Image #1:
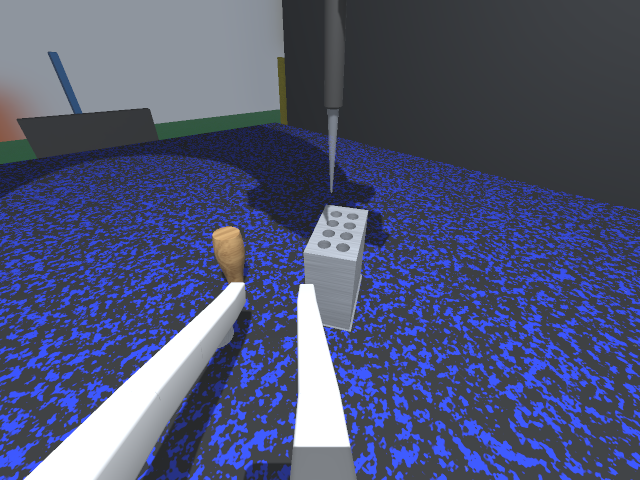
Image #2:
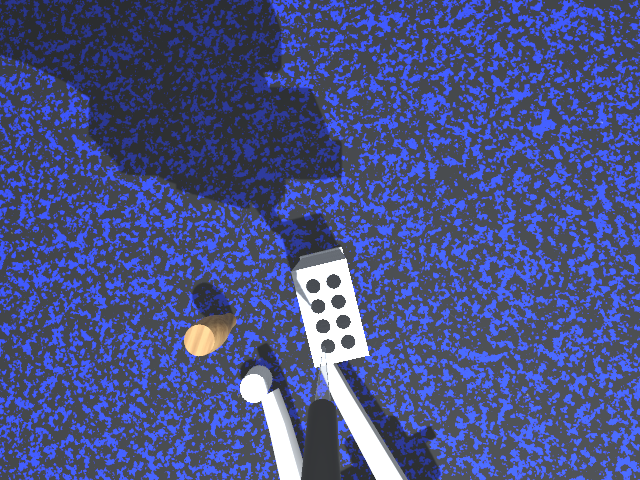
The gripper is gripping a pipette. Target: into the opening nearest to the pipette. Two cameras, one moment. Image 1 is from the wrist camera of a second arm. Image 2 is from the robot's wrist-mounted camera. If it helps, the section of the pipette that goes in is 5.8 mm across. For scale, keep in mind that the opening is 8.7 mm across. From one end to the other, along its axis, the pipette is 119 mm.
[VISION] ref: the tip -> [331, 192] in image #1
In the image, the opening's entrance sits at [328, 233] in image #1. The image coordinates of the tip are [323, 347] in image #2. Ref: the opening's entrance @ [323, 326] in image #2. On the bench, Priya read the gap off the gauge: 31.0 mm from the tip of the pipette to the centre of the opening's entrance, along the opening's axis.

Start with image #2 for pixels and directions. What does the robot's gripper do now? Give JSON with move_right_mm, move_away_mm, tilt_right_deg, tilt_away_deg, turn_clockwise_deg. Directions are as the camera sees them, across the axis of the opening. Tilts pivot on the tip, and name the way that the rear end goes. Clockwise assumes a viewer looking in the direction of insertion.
{"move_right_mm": -0.8, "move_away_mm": 0.9, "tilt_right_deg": 0, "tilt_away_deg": 0, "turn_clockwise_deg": 0}
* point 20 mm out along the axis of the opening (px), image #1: [329, 208]
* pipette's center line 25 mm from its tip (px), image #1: [332, 152]
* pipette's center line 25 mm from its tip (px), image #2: [323, 373]
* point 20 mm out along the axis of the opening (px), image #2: [322, 339]
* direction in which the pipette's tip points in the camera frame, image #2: [0.02, -0.05, 1.00]
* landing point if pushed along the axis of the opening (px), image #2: [324, 324]
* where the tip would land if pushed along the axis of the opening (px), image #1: [330, 232]
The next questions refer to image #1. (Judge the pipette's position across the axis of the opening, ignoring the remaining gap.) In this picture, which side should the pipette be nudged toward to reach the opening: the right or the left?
It should be nudged toward the left.
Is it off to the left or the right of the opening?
right
